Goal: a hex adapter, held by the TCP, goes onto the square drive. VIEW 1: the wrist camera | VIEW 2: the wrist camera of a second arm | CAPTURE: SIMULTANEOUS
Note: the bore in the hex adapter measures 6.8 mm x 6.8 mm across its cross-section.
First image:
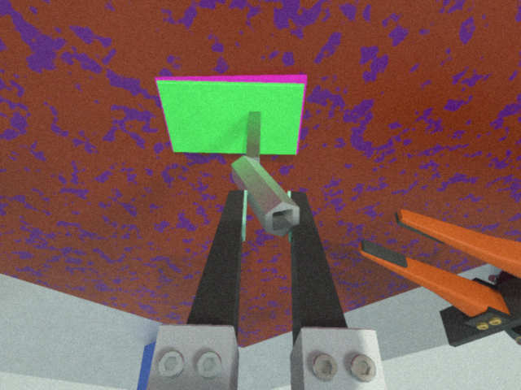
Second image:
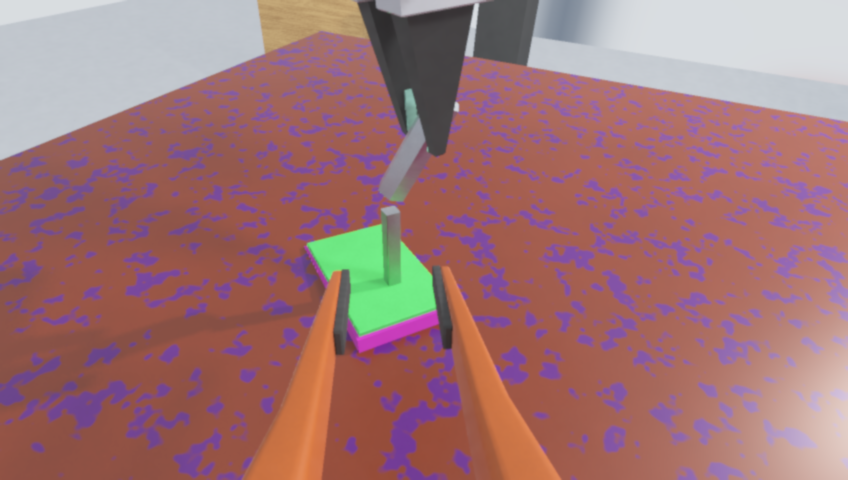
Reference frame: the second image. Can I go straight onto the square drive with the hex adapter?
Not yet. Swing the hex adapter's rear end 26° left and 10° away from the camera, pivoting on its leading end. Shift the hex adapter 3.9 mm toward the camera. Then push it straight on.
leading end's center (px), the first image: [244, 169]
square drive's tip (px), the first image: [252, 162]
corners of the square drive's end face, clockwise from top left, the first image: [245, 157], [259, 157], [259, 168], [245, 167]
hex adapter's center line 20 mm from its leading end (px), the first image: [258, 187]
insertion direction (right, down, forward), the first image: [0.02, -0.74, 0.68]
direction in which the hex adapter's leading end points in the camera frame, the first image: [-0.31, -0.42, 0.85]
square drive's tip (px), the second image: [390, 210]
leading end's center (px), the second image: [391, 192]
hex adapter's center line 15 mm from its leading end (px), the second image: [407, 164]
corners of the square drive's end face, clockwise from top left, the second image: [380, 208], [394, 205], [400, 212], [386, 215]
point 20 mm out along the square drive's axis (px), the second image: [389, 166]
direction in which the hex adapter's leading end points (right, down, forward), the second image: [-0.47, 0.67, 0.58]
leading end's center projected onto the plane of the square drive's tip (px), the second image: [391, 205]
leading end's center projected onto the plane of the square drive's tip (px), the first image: [245, 159]
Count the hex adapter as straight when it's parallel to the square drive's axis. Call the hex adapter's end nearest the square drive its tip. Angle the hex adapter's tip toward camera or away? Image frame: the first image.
toward
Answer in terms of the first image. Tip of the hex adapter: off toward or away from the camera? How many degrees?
Away, 22°
